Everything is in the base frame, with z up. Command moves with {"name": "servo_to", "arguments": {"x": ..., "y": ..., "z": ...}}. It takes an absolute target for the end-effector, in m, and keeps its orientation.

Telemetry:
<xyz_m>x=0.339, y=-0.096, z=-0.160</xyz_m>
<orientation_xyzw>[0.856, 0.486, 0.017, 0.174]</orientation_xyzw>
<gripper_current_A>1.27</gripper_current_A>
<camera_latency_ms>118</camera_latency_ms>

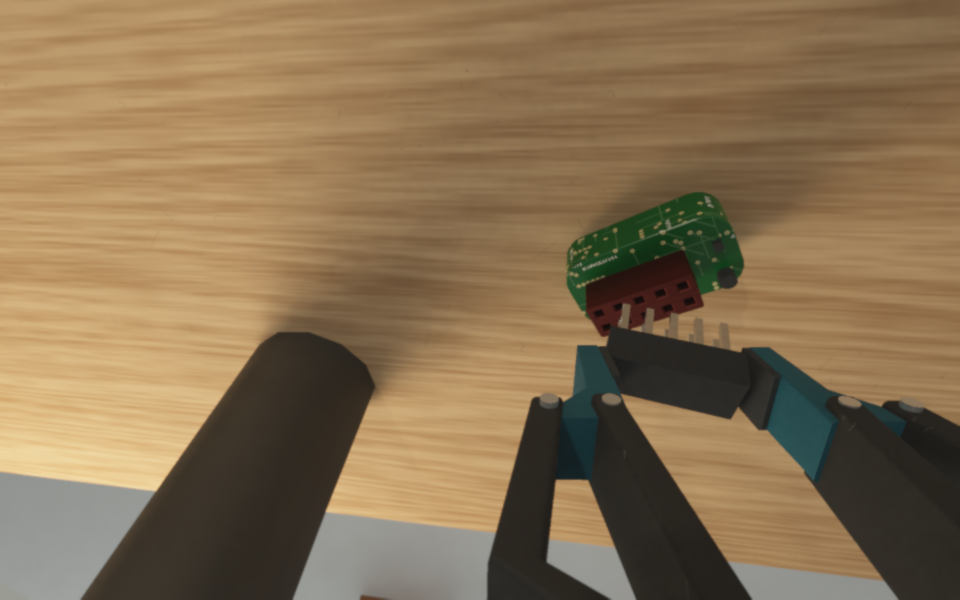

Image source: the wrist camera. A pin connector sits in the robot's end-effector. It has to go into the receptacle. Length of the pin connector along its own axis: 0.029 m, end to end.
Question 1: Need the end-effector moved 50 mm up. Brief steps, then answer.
Now at x=0.339, y=-0.096, z=-0.160
Move by x=0.000, y=0.000, z=0.050
x: 0.339 + 0.000 = 0.339
y: -0.096 + 0.000 = -0.096
z: -0.160 + 0.050 = -0.110
Final answer: {"name": "servo_to", "arguments": {"x": 0.339, "y": -0.096, "z": -0.110}}
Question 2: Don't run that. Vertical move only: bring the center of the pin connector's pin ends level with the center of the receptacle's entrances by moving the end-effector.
{"name": "servo_to", "arguments": {"x": 0.339, "y": -0.096, "z": -0.173}}
